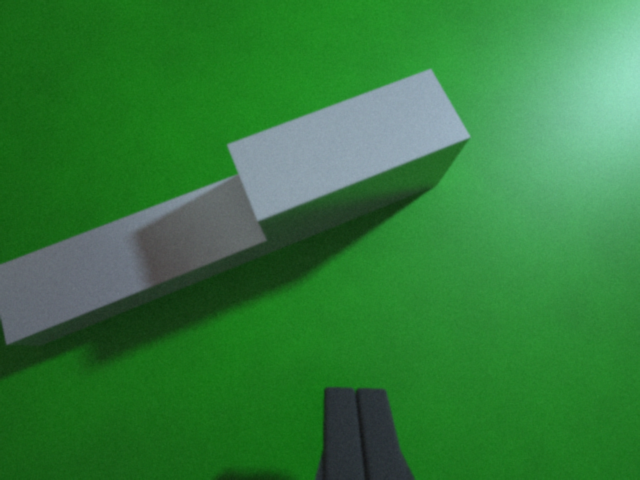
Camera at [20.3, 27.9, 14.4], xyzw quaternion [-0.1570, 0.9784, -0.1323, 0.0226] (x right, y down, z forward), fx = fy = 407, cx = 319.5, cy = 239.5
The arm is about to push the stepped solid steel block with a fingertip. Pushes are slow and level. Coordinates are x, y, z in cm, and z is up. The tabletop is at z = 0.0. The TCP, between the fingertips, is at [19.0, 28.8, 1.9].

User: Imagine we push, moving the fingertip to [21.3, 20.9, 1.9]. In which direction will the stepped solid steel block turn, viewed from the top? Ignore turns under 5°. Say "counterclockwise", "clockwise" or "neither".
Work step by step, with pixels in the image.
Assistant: The push goes from [354, 400] to [359, 141].
In the image, it goes mostly up.
The center of mass is at [271, 200]. Projected to the push's height, it's at [269, 194].
The push's line passes right of the center of mass.
Pushing up, right of the center of mass, turns it counterclockwise.
Answer: counterclockwise

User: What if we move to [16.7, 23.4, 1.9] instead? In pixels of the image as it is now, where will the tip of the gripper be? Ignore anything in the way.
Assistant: [476, 249]

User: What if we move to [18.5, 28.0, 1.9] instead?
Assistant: [379, 377]
